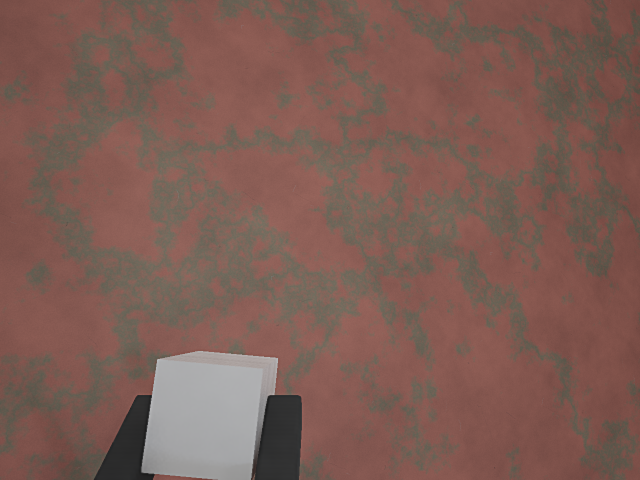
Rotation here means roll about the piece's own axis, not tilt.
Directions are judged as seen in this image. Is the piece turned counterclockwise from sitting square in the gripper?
No
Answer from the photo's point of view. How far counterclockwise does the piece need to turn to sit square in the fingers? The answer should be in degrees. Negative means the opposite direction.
5
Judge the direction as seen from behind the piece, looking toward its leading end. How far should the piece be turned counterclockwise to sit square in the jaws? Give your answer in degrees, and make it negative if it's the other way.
5
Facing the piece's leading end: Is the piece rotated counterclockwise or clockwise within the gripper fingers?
Counterclockwise
